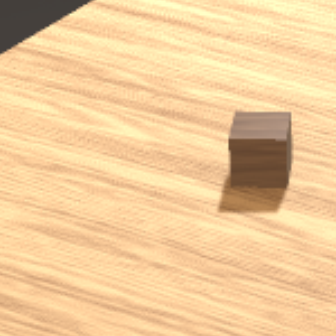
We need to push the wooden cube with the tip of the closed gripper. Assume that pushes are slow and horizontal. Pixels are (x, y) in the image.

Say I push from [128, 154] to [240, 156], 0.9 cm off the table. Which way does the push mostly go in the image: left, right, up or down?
right

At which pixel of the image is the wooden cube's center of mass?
[261, 149]

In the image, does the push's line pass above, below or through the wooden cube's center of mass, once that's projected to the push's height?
Through it

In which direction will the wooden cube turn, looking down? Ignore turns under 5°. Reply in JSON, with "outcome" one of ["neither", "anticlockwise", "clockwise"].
{"outcome": "neither"}
